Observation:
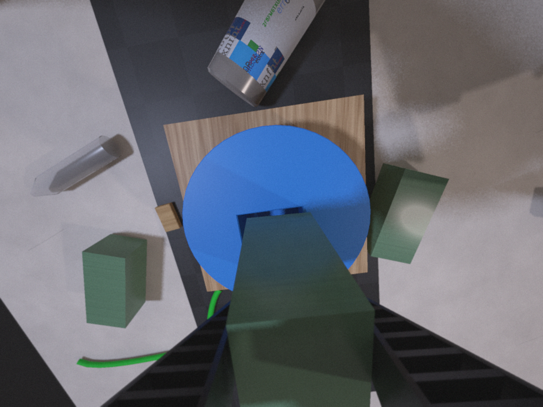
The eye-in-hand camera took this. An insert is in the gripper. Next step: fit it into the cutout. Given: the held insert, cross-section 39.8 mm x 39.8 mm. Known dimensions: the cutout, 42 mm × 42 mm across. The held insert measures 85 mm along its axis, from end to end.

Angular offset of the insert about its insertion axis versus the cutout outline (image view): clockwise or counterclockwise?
clockwise

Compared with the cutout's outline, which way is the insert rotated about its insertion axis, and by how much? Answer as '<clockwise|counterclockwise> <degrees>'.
clockwise 3

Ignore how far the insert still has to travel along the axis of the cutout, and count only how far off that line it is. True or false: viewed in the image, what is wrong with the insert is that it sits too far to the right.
True

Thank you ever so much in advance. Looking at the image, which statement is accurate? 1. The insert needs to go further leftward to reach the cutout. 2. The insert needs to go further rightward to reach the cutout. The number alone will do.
1

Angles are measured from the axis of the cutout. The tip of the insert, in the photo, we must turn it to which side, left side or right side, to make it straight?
right
